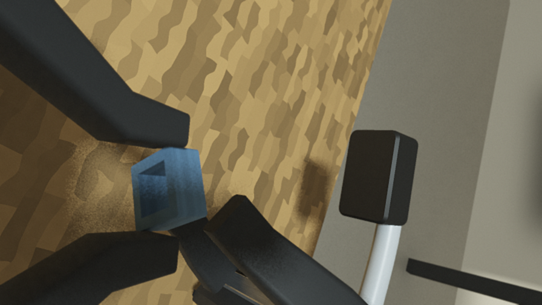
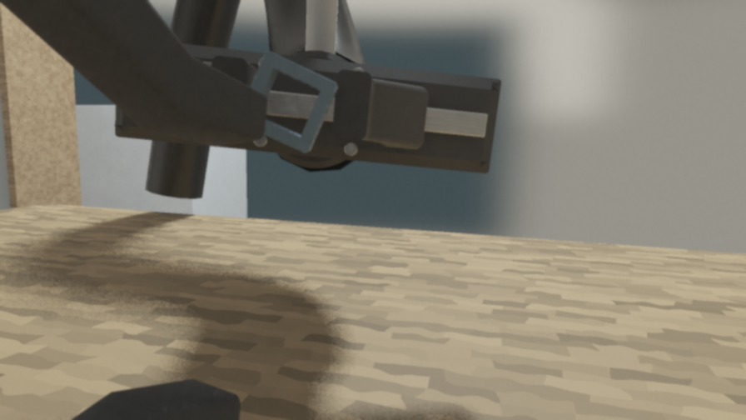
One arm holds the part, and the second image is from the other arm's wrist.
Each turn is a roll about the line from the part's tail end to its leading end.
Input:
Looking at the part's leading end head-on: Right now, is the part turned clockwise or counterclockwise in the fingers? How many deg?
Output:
clockwise, 19°

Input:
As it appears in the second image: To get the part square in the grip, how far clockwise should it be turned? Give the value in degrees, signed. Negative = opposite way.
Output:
-19

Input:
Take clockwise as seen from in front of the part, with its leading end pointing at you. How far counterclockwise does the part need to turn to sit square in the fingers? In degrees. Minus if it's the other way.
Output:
19
